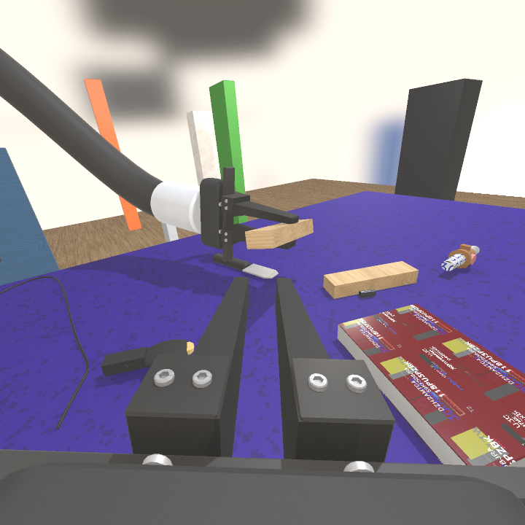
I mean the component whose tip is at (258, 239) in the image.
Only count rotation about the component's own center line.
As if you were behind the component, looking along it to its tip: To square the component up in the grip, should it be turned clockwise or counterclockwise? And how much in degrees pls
counterclockwise, 15.3°

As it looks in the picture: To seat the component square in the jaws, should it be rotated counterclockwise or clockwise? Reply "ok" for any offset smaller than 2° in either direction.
clockwise

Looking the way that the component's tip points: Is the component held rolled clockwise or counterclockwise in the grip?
clockwise
